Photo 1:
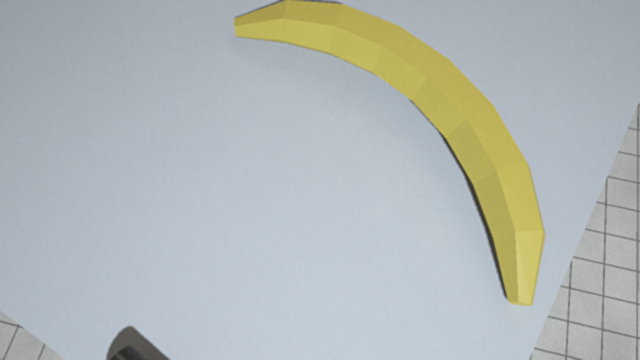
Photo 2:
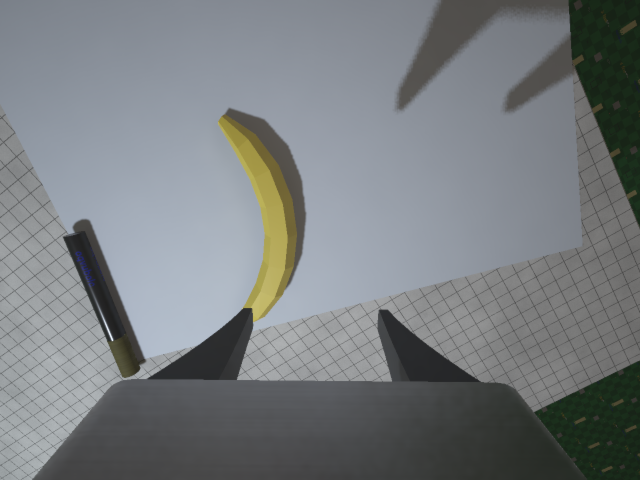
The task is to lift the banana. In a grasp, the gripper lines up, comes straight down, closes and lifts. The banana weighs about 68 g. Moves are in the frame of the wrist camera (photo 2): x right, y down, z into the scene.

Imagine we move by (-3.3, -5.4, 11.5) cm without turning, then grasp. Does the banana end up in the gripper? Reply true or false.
true
